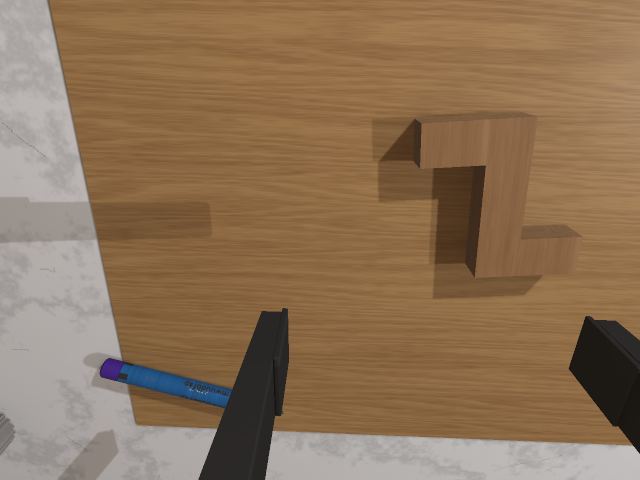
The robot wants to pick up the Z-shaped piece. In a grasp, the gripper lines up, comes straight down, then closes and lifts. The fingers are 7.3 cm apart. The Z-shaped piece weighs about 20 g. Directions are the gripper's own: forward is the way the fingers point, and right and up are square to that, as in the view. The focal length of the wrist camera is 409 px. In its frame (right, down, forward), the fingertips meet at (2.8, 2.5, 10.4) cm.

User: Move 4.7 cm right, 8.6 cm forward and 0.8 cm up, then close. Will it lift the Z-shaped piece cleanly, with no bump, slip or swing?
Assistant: Yes
